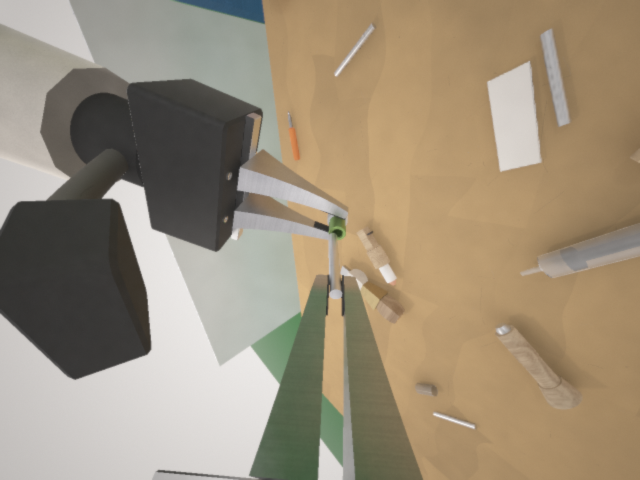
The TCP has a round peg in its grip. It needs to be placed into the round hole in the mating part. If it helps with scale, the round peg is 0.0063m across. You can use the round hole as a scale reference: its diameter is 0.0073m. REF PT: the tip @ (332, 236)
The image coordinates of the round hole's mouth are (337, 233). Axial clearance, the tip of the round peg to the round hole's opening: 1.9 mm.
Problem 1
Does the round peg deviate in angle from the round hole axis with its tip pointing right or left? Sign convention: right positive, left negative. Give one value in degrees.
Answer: -2.5
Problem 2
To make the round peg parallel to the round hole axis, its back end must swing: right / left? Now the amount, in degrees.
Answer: Left, 2.5 deg
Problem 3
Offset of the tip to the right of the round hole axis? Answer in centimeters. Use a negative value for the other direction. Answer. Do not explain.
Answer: -0.3
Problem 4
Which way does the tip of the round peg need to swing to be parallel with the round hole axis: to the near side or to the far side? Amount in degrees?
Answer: Near side, 9.8 deg
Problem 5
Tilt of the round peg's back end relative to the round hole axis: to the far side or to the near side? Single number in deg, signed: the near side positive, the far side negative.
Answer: 9.8
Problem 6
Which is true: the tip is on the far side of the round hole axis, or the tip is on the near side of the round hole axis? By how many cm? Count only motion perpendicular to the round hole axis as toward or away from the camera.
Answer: Far side, 0.1 cm
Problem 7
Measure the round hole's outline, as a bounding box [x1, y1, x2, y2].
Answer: [332, 229, 342, 237]
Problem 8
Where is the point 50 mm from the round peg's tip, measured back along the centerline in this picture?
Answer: (335, 283)
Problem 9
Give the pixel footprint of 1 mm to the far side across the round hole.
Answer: 1.1
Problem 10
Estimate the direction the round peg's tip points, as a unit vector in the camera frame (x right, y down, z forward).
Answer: [0.02, -0.50, 0.87]
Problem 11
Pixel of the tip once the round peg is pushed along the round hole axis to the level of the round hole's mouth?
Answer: (332, 235)
